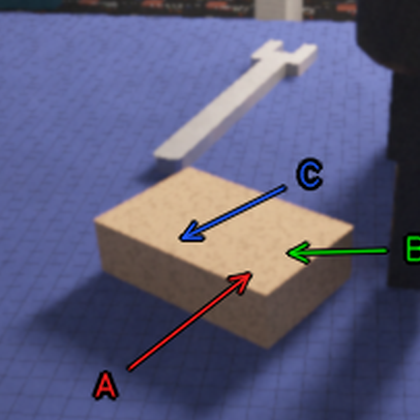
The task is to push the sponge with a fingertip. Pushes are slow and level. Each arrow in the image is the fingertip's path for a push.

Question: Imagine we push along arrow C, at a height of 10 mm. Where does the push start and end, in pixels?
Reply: From (283, 188) to (183, 238)

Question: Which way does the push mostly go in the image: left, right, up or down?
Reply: left

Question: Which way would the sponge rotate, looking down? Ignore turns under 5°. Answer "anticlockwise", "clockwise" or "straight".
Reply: anticlockwise
